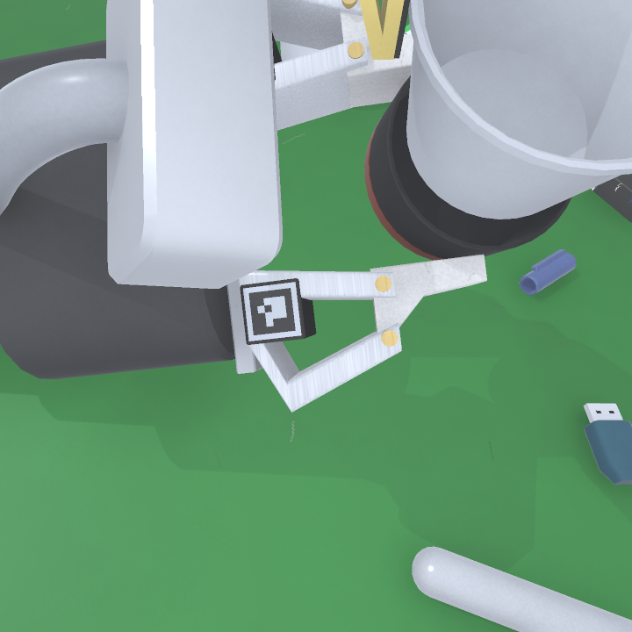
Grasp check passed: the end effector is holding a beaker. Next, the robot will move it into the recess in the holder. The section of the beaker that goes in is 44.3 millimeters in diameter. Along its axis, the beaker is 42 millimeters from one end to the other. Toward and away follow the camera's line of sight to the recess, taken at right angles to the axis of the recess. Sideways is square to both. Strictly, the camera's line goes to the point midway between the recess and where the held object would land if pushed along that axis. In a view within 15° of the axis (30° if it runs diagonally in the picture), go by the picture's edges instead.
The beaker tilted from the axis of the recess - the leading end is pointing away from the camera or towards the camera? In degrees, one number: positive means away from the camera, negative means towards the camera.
+4

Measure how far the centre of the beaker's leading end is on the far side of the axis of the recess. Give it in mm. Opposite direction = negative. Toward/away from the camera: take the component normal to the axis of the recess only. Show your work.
Leading end at [497, 131], recess at [487, 146]
Gap along the axis ≈ 9.3 mm
Pushed straight in, it lands at [478, 146]
Its miss has a component of 7.1 px towards the camera
Scale that way ≈ 3.51 px/mm
Offset = 7.1 / 3.51 = 2.0 mm
Answer: -2.0

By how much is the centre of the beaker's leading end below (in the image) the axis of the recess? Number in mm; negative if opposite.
-1.6

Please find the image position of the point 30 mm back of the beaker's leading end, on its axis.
[558, 46]

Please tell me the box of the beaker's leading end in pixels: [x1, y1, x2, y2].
[407, 48, 588, 218]

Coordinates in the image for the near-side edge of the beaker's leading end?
[427, 185]

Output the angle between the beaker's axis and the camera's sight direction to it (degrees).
34°
